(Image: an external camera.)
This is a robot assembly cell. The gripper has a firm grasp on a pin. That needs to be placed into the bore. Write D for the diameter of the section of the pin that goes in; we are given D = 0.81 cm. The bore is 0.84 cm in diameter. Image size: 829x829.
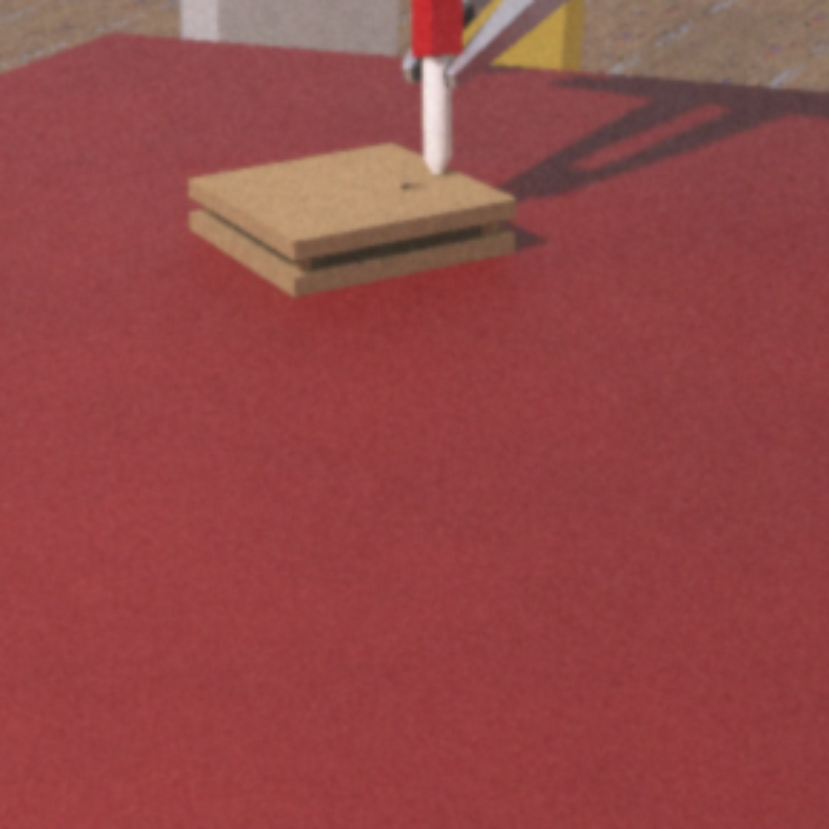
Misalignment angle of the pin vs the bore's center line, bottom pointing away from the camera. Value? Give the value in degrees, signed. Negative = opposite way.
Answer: -14
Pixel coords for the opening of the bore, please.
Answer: [414, 186]
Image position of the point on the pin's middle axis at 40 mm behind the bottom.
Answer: [437, 34]
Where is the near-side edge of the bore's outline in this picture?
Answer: [414, 190]
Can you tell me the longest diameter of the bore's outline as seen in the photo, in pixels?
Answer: 29 px
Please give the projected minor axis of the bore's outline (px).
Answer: 8 px
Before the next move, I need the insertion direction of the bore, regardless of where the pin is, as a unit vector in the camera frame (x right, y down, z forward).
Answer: [0.07, 0.88, 0.47]
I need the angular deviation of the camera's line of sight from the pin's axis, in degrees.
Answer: 88°
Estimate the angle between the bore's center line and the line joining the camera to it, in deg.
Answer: 73°
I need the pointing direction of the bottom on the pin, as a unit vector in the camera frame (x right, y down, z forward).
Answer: [0.05, 0.97, 0.23]
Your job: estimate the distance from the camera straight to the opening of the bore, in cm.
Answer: 53.9 cm
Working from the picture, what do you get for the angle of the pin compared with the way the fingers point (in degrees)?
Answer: 57°
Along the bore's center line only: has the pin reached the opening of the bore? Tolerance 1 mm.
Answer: Yes
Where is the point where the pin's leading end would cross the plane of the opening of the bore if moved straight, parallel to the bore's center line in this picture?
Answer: [437, 175]
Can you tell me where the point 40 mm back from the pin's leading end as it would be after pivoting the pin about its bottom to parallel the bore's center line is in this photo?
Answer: [441, 37]
